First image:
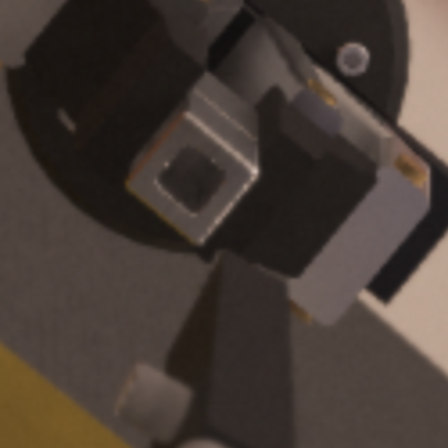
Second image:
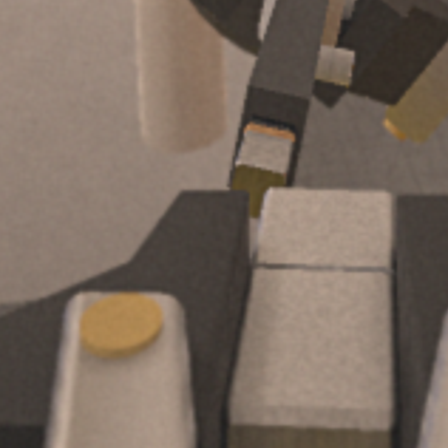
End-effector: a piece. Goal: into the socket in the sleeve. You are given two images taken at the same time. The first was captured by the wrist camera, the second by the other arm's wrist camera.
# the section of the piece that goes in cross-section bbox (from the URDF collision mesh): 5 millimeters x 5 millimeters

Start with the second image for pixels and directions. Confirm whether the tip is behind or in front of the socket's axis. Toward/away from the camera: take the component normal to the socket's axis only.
behind

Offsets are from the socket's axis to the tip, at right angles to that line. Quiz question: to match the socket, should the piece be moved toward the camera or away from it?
Toward it

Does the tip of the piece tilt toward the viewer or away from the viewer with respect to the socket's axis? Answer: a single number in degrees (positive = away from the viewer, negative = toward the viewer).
0.6

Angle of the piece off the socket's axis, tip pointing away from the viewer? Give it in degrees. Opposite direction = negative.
0.6

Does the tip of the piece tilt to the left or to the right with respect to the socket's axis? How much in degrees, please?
left, 1.0°

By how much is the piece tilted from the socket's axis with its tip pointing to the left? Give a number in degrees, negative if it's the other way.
1.0

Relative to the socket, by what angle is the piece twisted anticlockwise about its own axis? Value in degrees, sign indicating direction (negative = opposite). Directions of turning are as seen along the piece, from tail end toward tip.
10.9
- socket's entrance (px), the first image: (191,179)
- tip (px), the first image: (230,280)
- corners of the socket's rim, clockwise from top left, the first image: (187,141), (229,175), (195,217), (153,182)
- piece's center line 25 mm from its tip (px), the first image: (221,402)
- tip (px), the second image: (256,192)
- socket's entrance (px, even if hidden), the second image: (328,252)
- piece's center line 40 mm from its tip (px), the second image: (298,26)
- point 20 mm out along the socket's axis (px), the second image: (338,132)
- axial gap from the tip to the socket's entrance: 11.8 mm
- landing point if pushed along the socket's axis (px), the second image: (238,272)
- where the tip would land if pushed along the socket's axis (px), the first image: (232,236)

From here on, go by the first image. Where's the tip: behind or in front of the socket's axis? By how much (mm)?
behind, 5.6 mm

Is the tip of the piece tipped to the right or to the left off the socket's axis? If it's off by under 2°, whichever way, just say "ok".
ok
